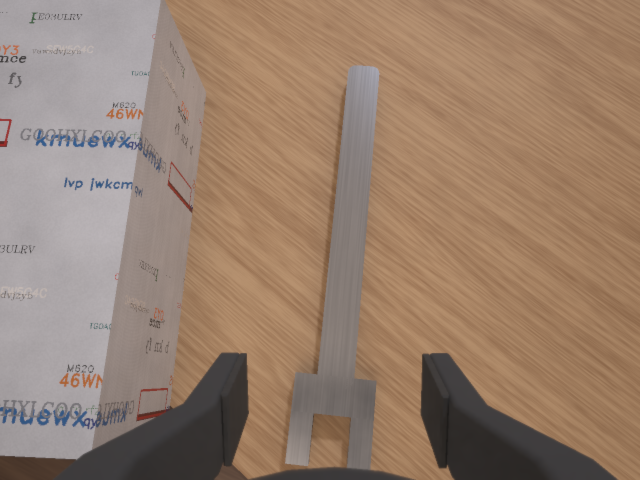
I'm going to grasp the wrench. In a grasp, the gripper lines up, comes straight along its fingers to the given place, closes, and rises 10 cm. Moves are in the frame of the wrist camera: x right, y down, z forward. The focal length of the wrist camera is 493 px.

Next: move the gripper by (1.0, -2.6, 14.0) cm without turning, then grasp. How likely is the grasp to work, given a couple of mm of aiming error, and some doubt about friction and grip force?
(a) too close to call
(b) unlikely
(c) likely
c

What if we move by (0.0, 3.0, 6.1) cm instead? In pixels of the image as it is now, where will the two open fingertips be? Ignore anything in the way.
(270, 414) and (389, 415)

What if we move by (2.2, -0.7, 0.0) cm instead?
(327, 358) and (501, 359)
